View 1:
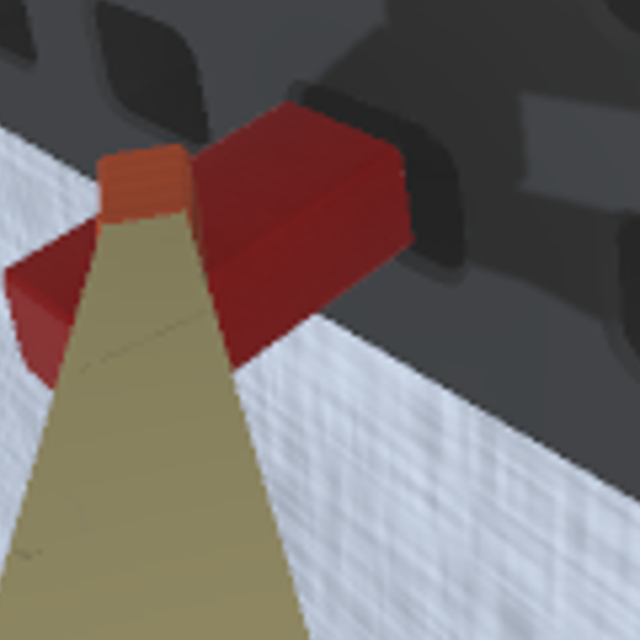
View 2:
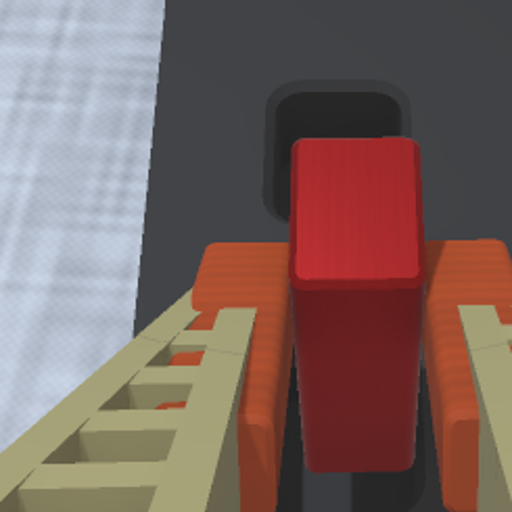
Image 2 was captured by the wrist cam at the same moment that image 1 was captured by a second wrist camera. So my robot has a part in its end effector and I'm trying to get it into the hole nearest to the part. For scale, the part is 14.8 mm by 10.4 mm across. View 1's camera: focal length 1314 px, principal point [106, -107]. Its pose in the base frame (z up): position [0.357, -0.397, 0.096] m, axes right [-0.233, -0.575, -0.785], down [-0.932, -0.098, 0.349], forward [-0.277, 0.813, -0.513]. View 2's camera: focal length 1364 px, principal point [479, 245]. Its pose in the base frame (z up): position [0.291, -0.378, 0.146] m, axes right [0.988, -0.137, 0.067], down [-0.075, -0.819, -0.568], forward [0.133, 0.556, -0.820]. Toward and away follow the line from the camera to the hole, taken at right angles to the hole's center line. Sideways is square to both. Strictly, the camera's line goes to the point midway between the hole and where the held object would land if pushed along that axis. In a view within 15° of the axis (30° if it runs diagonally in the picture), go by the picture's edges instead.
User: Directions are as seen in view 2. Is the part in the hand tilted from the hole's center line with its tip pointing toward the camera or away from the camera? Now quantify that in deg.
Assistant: 0°

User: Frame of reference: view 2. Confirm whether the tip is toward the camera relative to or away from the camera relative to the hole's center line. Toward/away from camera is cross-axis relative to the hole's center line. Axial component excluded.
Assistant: away

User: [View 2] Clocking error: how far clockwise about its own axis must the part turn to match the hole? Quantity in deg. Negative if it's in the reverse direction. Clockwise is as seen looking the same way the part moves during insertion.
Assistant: 0

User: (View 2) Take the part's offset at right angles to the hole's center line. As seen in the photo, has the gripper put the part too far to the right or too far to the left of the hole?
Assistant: It has put it too far to the right.

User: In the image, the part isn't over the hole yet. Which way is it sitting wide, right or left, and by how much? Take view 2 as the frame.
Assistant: Right, 2.0 mm

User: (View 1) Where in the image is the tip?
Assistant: [349, 168]

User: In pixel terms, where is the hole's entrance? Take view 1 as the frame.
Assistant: [371, 179]

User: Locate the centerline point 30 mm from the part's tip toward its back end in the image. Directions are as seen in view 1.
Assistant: [88, 339]

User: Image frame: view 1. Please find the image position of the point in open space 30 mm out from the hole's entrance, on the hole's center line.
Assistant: [117, 351]

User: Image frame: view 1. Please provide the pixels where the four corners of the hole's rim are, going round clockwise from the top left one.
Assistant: [288, 80], [446, 144], [462, 286], [309, 208]

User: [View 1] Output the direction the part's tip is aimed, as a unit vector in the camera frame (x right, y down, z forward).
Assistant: [0.79, -0.35, 0.51]

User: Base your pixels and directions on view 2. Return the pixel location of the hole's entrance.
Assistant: [339, 421]

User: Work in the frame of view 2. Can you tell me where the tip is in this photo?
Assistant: [358, 405]

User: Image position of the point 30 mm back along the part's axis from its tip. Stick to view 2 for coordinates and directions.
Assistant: [357, 227]

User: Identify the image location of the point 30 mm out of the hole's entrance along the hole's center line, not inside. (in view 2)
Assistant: [332, 249]

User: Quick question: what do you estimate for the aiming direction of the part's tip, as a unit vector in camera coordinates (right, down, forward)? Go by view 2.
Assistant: [-0.07, 0.57, 0.82]

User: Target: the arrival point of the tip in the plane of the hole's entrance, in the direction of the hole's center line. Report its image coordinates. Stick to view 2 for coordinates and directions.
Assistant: [359, 414]

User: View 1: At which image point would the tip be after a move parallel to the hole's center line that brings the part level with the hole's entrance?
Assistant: [363, 158]
